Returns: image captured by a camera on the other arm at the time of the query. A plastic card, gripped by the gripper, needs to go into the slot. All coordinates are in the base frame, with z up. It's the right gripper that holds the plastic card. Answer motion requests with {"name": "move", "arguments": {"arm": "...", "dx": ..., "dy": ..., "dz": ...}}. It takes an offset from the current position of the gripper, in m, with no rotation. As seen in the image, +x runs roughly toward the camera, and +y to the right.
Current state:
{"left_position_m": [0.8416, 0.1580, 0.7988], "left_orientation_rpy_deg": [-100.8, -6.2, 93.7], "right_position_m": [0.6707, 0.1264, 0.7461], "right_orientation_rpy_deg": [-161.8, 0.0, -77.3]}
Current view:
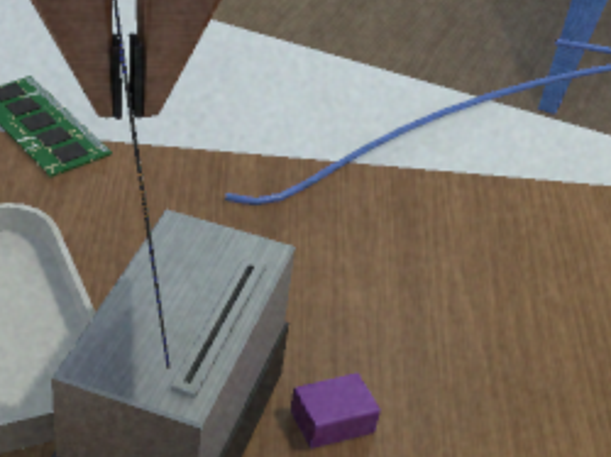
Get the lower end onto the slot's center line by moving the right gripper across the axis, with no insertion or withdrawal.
{"name": "move", "arguments": {"arm": "right", "dx": -0.0087, "dy": 0.0176, "dz": 0.0000}}
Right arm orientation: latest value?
[-161.8, 0.0, -77.3]
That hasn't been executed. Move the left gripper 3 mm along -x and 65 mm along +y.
{"name": "move", "arguments": {"arm": "left", "dx": -0.0030, "dy": 0.0650, "dz": 0.0000}}
